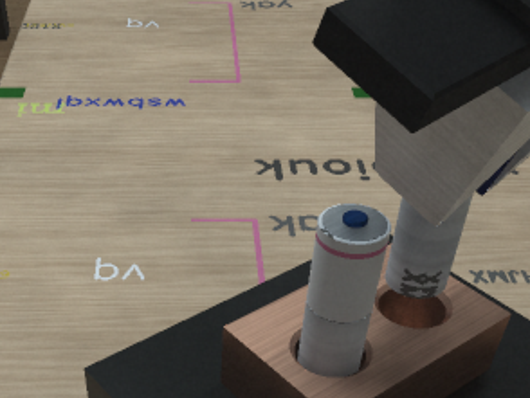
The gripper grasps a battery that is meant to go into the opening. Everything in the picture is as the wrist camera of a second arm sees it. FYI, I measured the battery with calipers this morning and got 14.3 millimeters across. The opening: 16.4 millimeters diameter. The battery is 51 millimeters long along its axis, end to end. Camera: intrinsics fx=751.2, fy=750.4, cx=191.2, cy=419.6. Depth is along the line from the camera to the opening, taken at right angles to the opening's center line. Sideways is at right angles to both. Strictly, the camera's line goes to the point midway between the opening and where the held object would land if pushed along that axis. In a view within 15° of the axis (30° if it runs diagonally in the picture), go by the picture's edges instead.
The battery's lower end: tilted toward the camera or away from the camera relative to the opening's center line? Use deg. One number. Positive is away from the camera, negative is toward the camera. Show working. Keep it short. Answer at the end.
If it were straight, the battery would be seen about 55° from end-on
It's seen about 53° from end-on
Its top leans 55 - 53 = 2° toward the camera, so its lower end points away from the camera
Answer: 2
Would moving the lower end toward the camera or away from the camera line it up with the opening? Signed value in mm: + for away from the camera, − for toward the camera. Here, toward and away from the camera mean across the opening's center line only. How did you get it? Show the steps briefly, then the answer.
Lower end at (415, 280), opening at (413, 303)
Gap along the axis ≈ 6.3 mm
Pushed straight in, it lands at (409, 301)
Its miss has a component of 1.1 px away from the camera
Scale that way ≈ 2.51 px/mm
Offset = 1.1 / 2.51 = 0.4 mm
Answer: -0.4
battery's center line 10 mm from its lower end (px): (424, 245)
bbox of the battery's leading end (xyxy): [384, 261, 446, 299]
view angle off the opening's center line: 53°
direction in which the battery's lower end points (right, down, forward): [0.02, 0.66, 0.75]
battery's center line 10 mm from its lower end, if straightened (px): (425, 244)
